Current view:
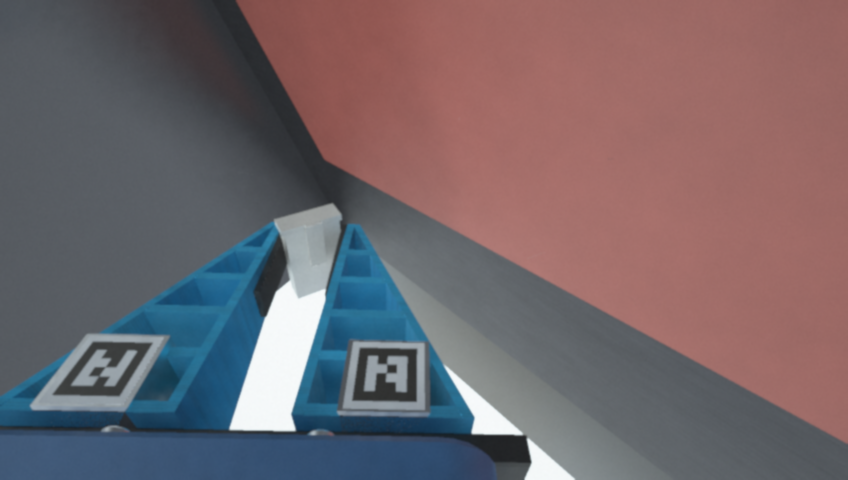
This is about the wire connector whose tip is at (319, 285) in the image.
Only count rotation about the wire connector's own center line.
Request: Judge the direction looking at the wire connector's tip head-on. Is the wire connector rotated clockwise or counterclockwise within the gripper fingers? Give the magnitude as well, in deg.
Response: Clockwise, 32°
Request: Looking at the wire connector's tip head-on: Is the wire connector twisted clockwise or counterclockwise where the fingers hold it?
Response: Clockwise
